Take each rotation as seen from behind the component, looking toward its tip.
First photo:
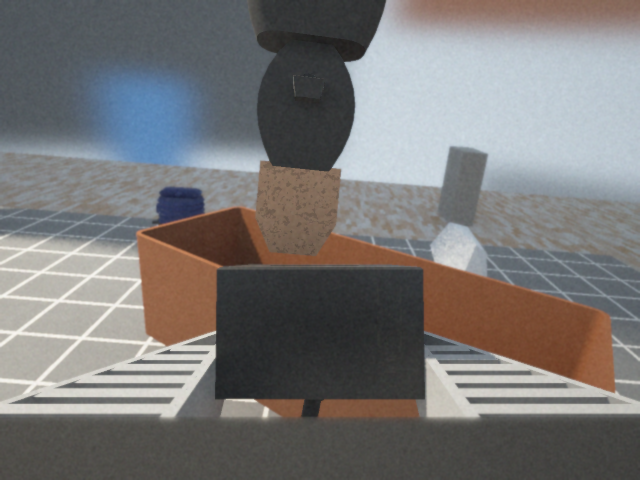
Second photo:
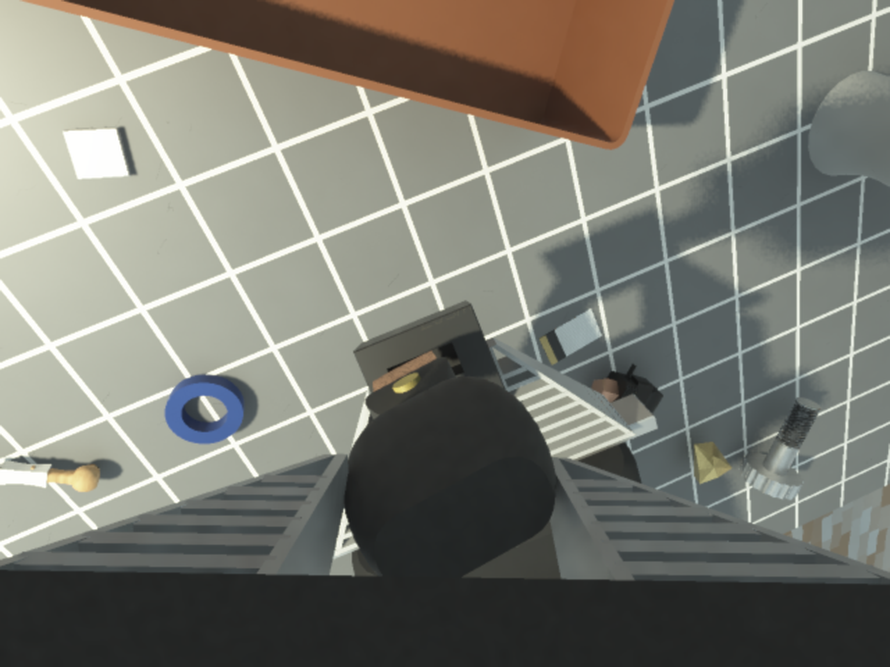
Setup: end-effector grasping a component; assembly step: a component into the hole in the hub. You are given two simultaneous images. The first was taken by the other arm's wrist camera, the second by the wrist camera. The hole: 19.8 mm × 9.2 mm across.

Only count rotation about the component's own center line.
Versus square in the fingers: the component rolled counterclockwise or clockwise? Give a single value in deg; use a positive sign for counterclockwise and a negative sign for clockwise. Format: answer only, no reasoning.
+27.3
